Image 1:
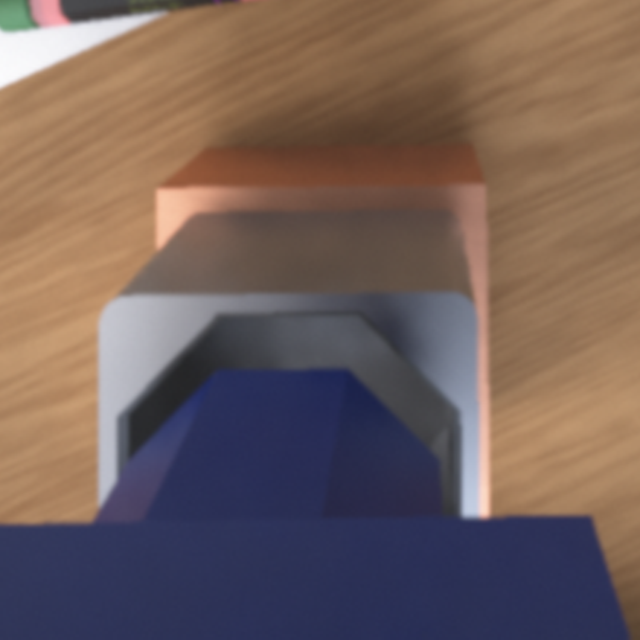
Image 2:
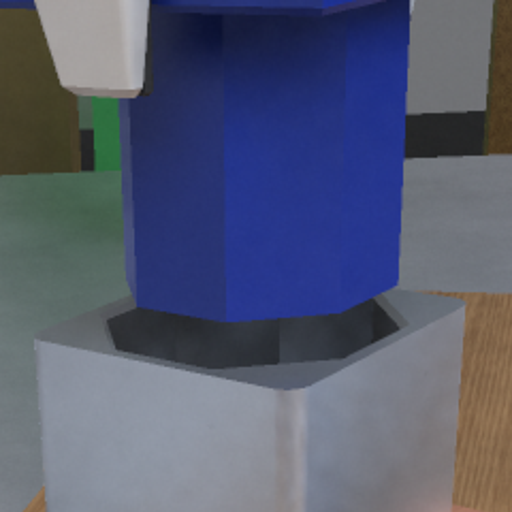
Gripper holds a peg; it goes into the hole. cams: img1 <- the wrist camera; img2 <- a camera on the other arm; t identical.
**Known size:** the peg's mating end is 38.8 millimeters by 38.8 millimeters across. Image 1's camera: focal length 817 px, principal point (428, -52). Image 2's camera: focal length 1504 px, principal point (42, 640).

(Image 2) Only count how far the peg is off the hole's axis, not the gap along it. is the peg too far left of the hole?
no

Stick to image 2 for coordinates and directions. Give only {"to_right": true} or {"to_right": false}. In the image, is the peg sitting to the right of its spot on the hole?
{"to_right": true}
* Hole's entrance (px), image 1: (290, 485)
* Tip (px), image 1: (283, 528)
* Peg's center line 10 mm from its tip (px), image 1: (268, 590)
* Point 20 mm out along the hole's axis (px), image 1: (260, 605)
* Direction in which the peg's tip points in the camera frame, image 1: [-0.01, 0.02, 1.00]
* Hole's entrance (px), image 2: (249, 318)
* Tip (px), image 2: (257, 281)
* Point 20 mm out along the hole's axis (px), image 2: (249, 186)
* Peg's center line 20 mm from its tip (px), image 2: (257, 145)
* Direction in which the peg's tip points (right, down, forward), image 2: [0.07, 0.88, 0.48]
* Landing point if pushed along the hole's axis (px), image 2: (257, 320)
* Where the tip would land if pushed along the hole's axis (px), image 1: (291, 496)

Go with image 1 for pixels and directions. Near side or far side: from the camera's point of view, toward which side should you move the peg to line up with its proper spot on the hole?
Near side

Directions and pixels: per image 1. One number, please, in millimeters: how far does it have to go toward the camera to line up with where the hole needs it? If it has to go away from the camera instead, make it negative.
+1.4 mm
